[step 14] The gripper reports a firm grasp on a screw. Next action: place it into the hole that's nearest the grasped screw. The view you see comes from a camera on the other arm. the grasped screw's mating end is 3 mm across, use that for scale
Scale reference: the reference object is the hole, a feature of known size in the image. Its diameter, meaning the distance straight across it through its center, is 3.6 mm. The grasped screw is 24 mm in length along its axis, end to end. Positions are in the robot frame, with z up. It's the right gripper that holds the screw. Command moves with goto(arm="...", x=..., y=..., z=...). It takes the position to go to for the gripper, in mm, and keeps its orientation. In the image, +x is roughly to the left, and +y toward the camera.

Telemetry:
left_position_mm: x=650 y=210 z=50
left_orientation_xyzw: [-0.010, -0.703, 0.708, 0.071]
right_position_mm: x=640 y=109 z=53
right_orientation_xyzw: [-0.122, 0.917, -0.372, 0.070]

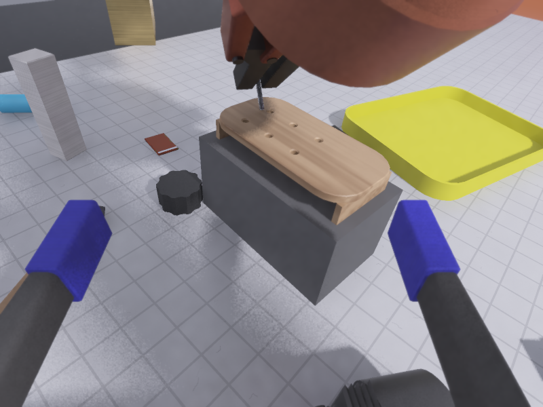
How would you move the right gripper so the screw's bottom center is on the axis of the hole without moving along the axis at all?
goto(arm="right", x=635, y=109, z=53)

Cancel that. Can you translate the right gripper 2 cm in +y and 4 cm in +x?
goto(arm="right", x=680, y=129, z=53)
